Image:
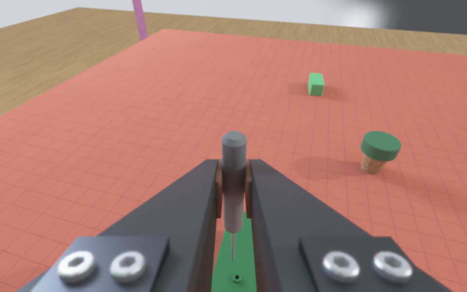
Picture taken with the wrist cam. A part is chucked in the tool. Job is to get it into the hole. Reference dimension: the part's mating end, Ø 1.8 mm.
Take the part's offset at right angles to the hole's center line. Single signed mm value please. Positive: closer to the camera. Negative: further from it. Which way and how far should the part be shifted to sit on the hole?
4

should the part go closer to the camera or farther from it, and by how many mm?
closer to the camera, 4 mm
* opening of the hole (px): (237, 277)
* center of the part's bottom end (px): (232, 262)
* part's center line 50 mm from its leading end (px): (233, 214)
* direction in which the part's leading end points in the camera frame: [-0.01, 0.78, 0.62]
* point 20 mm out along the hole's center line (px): (237, 261)
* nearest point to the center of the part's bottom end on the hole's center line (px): (237, 268)
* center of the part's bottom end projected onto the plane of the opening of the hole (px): (232, 270)
